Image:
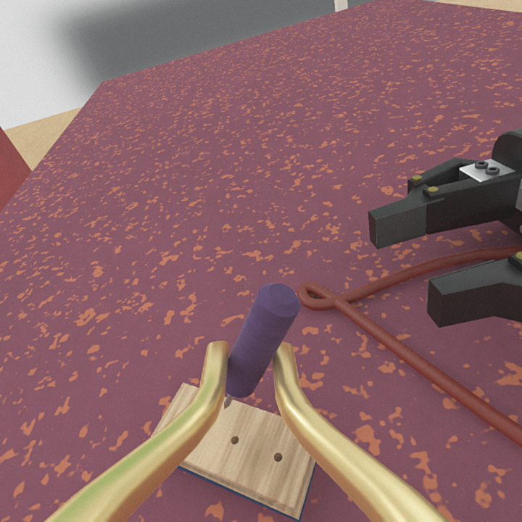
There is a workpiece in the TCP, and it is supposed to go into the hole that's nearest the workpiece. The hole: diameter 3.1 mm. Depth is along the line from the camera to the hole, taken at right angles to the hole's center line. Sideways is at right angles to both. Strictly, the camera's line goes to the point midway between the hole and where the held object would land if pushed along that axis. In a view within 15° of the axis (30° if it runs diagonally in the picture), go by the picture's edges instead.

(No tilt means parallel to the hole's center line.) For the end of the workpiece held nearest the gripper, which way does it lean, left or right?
right
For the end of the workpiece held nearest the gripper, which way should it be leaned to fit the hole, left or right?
left
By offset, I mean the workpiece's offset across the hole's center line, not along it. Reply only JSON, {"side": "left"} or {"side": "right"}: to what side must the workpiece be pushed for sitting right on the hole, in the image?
{"side": "left"}
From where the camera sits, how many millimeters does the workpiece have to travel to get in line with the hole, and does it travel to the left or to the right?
2 mm, to the left
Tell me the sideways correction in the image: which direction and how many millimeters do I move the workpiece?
Left, 2 mm
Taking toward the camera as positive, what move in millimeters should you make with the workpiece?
-2 mm
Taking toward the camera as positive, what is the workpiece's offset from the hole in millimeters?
2 mm
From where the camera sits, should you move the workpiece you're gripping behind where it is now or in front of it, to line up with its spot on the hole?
Behind
